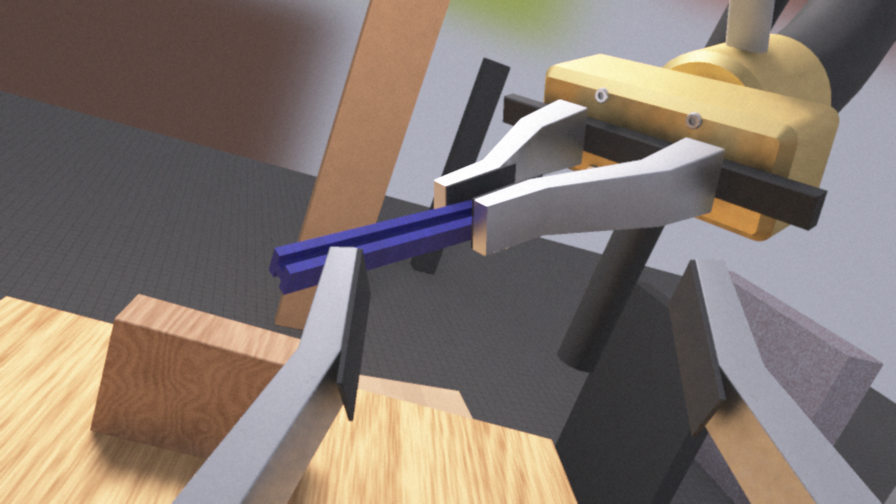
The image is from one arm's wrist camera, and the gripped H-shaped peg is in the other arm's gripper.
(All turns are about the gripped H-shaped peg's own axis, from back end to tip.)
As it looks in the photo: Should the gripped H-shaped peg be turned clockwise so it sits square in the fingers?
No

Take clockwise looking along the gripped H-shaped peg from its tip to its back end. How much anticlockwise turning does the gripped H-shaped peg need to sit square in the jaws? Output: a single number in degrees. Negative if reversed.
26

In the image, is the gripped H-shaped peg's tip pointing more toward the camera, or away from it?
Toward

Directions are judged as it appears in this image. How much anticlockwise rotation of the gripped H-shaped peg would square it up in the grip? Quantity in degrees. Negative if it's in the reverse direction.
26
